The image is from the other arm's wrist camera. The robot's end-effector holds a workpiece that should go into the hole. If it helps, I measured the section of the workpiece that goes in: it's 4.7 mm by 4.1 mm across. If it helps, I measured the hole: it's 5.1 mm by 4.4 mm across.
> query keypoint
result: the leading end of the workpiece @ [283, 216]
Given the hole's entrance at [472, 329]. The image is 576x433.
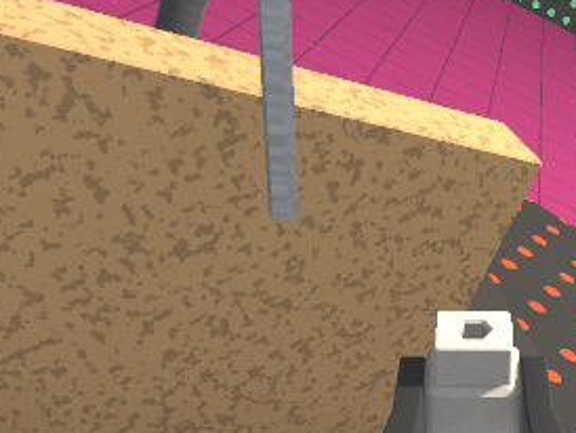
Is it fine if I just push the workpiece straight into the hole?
No. Swing the workpiece's back end 5° left, pivoting on its tip. Twist it 4° counterclockwise, as seen from its back end. Shift the workpiece 27.6 mm right and 16.9 mm towards the camera. Then slide it straight in.

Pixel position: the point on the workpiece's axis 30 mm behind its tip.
[274, 14]

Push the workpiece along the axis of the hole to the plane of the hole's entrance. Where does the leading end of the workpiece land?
[292, 284]

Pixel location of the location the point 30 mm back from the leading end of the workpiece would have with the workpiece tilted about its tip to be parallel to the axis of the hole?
[256, 13]
